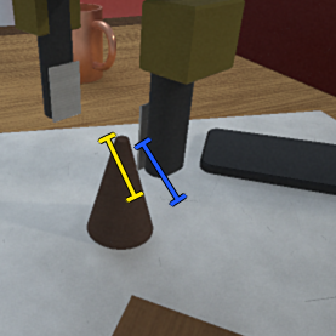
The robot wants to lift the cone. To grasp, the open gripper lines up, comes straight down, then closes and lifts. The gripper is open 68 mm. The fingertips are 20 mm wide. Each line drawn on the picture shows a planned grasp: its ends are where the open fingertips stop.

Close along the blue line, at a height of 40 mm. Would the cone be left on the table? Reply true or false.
true
